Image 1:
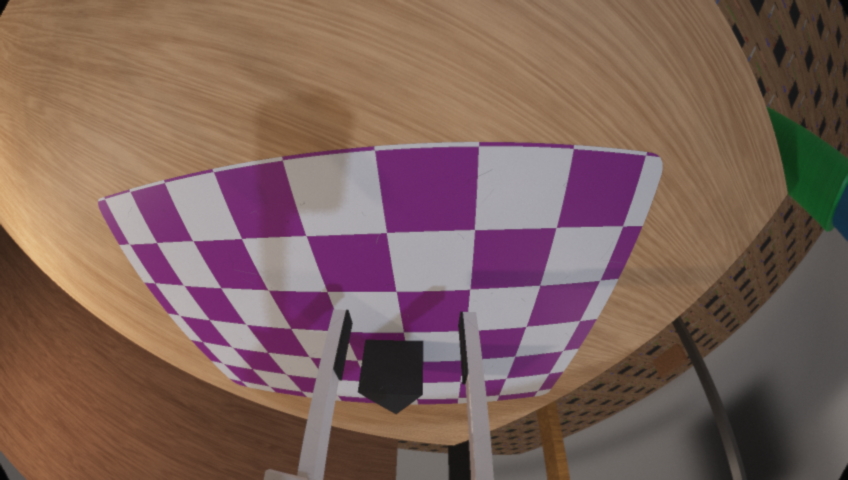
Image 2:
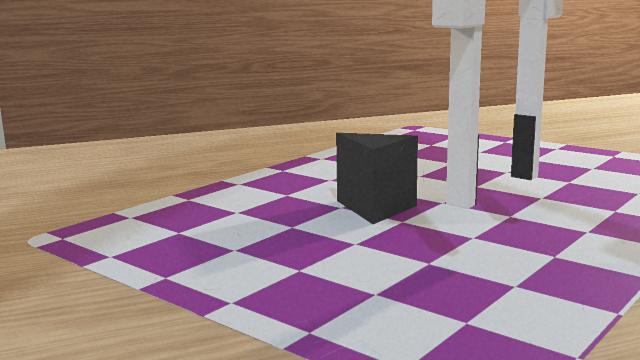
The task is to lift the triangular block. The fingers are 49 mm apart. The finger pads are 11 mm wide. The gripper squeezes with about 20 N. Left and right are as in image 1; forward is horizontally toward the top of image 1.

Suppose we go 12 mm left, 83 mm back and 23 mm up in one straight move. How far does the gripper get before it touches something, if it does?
All the way
